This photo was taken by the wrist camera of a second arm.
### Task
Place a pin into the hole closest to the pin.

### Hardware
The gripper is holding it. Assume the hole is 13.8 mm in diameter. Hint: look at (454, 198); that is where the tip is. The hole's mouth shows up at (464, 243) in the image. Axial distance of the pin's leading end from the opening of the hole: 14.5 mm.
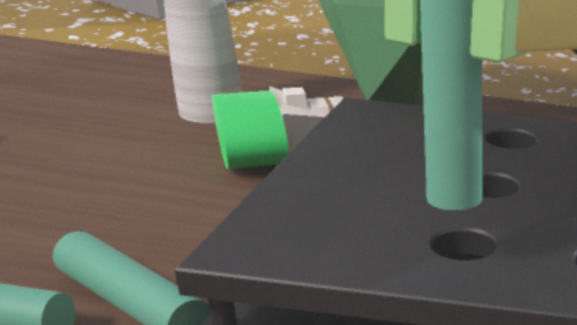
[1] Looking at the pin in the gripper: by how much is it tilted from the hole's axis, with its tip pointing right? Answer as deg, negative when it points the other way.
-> 1
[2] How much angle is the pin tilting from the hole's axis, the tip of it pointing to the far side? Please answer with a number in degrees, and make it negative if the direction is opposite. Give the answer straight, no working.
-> -1
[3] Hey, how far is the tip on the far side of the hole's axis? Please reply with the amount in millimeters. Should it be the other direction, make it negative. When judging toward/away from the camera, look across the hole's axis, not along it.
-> -8.2
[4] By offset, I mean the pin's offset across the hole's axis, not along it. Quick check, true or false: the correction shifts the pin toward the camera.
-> False
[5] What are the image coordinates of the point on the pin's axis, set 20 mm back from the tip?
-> (453, 99)
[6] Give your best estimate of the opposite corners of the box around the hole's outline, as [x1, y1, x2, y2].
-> [432, 228, 496, 259]
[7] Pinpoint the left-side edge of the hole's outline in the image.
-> (431, 243)
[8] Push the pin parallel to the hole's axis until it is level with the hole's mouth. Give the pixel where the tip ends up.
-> (454, 262)
